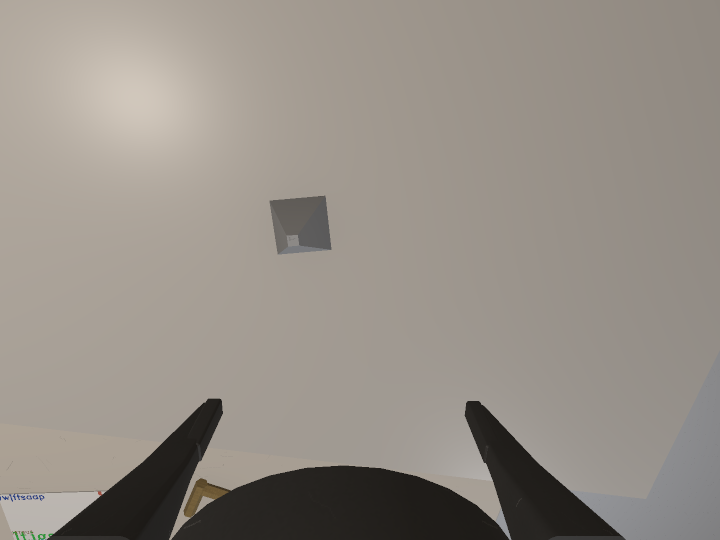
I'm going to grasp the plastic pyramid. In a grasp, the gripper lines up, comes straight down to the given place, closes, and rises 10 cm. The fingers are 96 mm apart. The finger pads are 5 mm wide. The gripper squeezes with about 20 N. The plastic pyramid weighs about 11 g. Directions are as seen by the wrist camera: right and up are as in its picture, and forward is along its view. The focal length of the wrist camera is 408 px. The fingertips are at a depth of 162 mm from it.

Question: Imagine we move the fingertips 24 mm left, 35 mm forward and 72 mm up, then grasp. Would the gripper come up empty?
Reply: No.
